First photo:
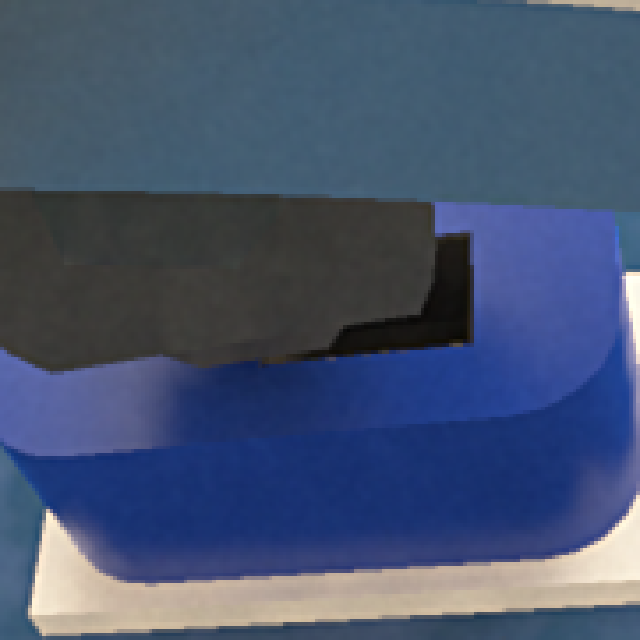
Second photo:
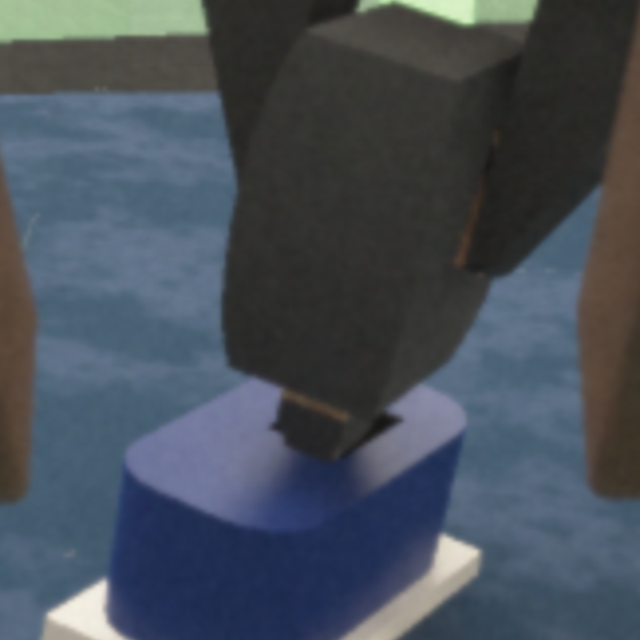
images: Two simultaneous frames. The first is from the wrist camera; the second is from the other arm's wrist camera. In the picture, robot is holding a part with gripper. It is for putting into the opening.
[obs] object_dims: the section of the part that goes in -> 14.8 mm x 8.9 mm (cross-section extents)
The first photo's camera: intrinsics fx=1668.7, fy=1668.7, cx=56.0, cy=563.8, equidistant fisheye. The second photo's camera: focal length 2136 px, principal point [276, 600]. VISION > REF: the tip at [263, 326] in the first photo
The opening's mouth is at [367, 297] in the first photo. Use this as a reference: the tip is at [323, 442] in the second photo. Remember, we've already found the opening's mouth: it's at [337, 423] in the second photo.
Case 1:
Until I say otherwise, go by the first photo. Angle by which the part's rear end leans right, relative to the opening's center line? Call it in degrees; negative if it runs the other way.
2
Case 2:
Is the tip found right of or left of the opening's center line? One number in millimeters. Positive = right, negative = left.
-8.7
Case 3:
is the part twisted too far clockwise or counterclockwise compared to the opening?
counterclockwise
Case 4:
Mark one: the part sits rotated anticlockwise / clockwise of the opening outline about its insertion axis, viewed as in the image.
anticlockwise
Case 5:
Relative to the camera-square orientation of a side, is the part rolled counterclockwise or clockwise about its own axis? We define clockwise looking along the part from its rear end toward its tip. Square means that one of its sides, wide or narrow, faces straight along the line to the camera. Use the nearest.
Clockwise
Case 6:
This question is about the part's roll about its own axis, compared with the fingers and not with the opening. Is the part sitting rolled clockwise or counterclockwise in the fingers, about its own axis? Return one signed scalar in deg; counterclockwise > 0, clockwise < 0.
-2
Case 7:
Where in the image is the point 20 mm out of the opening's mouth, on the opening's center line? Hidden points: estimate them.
[302, 129]
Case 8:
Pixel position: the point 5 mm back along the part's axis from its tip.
[248, 290]
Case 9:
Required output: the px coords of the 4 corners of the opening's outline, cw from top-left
[273, 258], [467, 235], [467, 340], [264, 361]
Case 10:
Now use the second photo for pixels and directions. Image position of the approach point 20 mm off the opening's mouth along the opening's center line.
[364, 282]
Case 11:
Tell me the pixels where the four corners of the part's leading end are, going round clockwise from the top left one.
[285, 446], [318, 422], [361, 439], [329, 463]
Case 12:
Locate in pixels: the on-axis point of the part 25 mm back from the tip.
[368, 260]
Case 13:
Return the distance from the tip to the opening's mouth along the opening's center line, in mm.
0.9
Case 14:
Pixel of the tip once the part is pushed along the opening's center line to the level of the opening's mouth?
[322, 449]
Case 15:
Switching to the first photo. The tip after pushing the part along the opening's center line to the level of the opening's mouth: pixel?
[266, 333]
